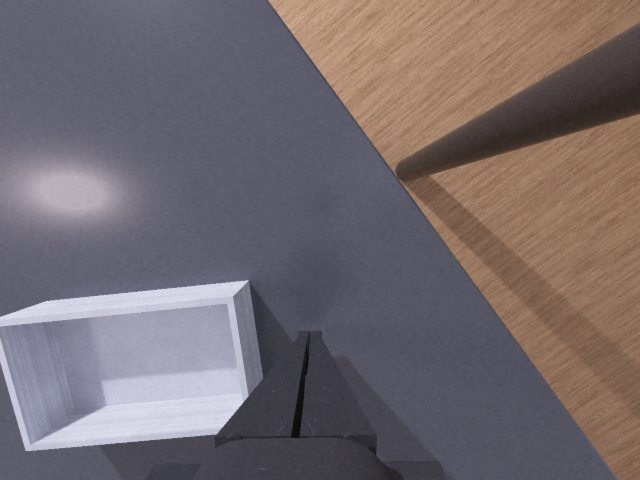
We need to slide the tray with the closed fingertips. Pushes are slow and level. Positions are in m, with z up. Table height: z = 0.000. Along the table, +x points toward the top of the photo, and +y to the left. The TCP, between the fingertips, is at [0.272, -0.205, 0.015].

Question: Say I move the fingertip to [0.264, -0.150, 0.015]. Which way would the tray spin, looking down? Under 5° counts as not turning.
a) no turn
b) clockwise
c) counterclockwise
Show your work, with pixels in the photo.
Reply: The push goes from [310, 336] to [229, 347].
In the photo, it goes mostly left.
The center of mass is at [148, 356]. Projected to the push's height, it's at [144, 359].
The push's line passes through the center of mass.
Pushing left, through the center of mass, slides it with almost no turn.
Answer: a
